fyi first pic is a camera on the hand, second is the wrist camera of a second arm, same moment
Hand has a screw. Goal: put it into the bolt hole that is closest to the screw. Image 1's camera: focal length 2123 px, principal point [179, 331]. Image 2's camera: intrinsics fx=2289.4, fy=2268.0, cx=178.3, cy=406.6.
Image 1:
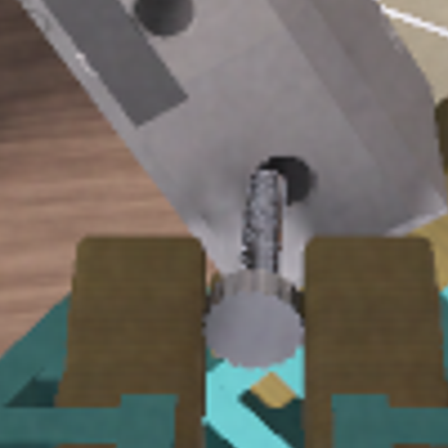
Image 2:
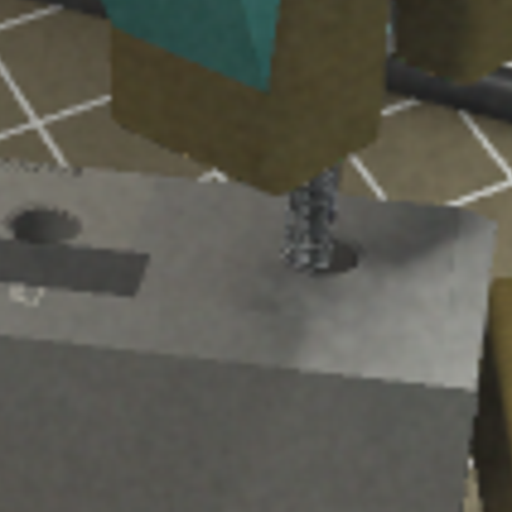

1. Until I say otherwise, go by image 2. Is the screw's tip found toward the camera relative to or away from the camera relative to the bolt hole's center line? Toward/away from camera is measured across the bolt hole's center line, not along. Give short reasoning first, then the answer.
Image 2: tip at [306, 256], bolt hole at [321, 252]
Image 1: tip at [267, 184], bolt hole at [284, 183]
Let g be the gap along the axis, d the offset away from image 2's camera, and s the offset to the right in image 2
s ≈ -0.9 mm
In image 2 it looks -0.3 mm out along the axis: 0.84 g + 0.54 d = -0.3
In image 1 it looks 0.1 mm out along the axis: 0.51 g - 0.5 d + 0.7 s = 0.1
Solving: g = 0.4 mm, d = -1.1 mm
Answer: Toward
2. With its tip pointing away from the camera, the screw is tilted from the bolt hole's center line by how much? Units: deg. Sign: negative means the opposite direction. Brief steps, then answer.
Tip at [306, 256]
10 mm back along its center line: [320, 119]
If it were straight, that would be at [315, 109]
The difference has a component of 8.4 px toward the camera
At about 8.69 px/mm, that's 8.4 / 8.69 = 1.0 mm
Its tail end leans asin(1.0 / 10) = 6° that way, so its tip points away from the camera
Answer: +6
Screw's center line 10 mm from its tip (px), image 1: [259, 264]
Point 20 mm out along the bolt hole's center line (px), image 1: [288, 331]
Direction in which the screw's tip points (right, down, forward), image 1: [0.09, -0.63, 0.77]
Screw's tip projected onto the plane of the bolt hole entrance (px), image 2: [306, 260]
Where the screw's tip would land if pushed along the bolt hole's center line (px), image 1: [267, 182]
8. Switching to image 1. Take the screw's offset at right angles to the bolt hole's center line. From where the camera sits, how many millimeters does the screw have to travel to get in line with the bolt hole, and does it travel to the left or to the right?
1.3 mm, to the right
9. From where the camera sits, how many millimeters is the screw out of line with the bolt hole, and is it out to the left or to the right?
1.3 mm, to the left
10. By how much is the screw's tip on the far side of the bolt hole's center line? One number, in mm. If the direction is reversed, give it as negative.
-0.1
